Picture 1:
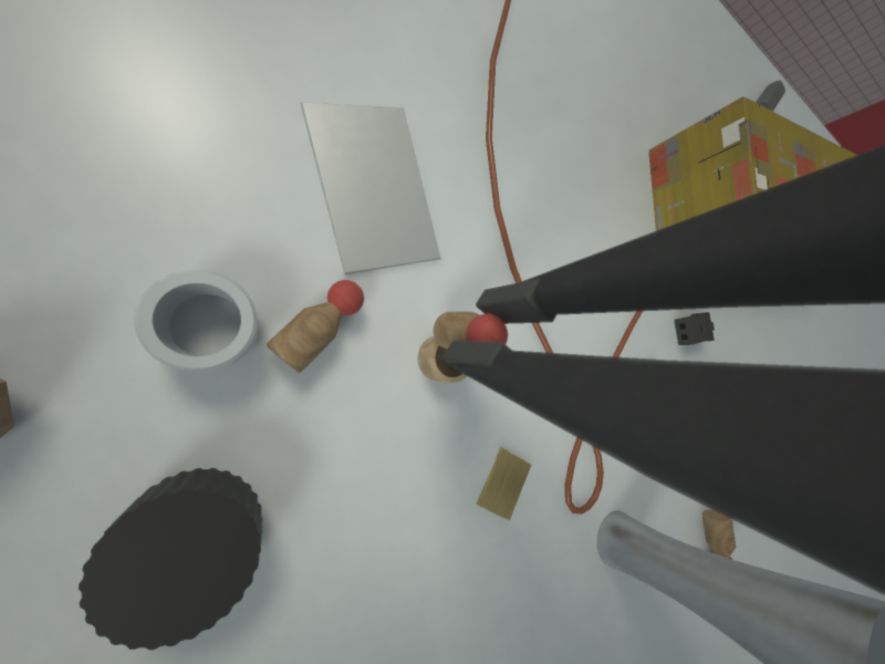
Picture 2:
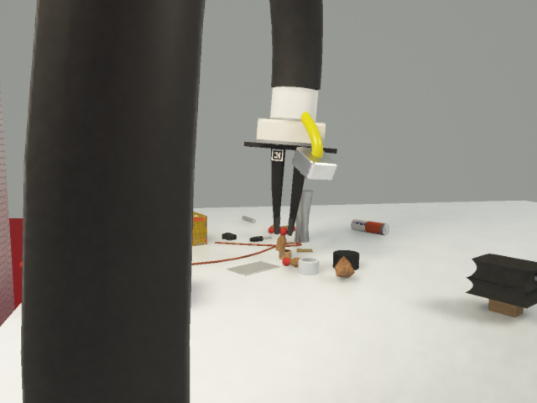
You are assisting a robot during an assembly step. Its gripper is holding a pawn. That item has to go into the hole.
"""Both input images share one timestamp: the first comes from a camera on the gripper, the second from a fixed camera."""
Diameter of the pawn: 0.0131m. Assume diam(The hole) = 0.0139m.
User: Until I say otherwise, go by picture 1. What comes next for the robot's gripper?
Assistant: Tilt the pawn's rear end 7° toward the top of the picture and 6° away from the viewer, pivoting on its leading end. Shift the pawn 9.7 mm toward the bottom of the picture and 0.6 mm away from the viewer. Then slide it straight in.
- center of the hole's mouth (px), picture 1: (452, 357)
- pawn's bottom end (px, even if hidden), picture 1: (450, 330)
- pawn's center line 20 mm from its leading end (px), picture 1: (475, 333)
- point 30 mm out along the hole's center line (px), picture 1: (503, 356)
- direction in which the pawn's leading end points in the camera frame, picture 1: [-0.35, -0.05, 0.93]
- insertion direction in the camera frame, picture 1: [-0.43, 0.08, 0.90]
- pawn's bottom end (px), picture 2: (280, 250)
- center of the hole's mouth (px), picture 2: (285, 250)
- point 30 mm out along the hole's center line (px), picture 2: (285, 229)
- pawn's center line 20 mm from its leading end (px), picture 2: (282, 236)
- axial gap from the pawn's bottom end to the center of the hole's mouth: 1.5 mm
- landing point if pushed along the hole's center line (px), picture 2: (280, 251)
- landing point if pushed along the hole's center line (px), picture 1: (448, 330)
